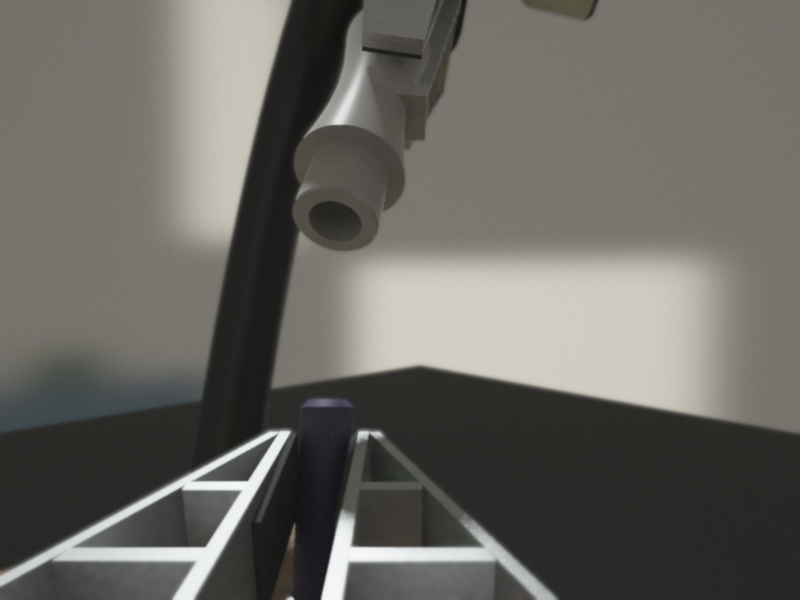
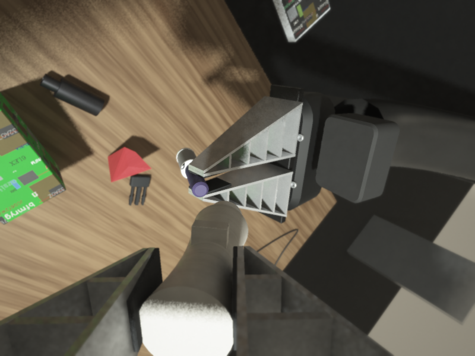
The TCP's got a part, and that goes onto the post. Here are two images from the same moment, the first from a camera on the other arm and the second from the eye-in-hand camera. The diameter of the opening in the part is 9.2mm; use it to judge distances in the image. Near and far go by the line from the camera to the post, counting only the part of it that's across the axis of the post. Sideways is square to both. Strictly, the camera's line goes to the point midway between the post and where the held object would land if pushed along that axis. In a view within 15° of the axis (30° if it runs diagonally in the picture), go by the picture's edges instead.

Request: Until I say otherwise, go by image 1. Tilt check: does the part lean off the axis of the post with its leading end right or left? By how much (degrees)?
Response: left, 10°
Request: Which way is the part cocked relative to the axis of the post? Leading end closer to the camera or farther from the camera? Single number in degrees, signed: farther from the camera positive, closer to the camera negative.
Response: -22
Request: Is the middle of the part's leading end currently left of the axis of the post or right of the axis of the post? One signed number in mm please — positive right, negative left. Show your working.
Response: Leading end at (335, 222), post at (327, 400)
Gap along the axis ≈ 29.4 mm
Pushed straight on, it lands at (328, 398)
Its miss has a component of 0.6 px right
Scale that way ≈ 6.35 px/mm
Offset = 0.6 / 6.35 = 0.1 mm
=> 0.1
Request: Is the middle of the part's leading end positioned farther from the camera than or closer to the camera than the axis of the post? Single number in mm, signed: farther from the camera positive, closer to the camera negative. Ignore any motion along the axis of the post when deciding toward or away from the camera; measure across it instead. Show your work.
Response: Image 1: leading end at (335, 222), post at (327, 400)
Image 2: leading end at (224, 217), post at (200, 190)
Let g be the gap along the axis, d the offset away from image 1's camera, and s the offset to the right in image 1
s ≈ 0.1 mm
In image 1 it looks 29.7 mm out along the axis: 1.0 g - 0.06 d = 29.7
In image 2 it looks 4.7 mm across the axis (right is positive): -0.97 d + 0.24 s = 4.7
Solving: g = 29.4 mm, d = -4.8 mm
=> -4.8
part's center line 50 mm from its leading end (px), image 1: (380, 74)
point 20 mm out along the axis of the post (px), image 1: (332, 283)
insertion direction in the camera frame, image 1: [0.00, 0.96, -0.26]
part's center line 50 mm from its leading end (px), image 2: (198, 291)
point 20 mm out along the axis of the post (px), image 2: (209, 209)
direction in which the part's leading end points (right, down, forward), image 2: [0.09, -0.25, 0.96]
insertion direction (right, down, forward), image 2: [-0.29, -0.38, 0.88]
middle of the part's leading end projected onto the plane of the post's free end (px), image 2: (210, 188)
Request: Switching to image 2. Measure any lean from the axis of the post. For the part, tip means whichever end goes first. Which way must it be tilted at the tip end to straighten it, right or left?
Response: left
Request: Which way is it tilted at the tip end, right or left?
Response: right
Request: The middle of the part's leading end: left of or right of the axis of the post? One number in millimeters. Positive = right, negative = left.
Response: 4.7
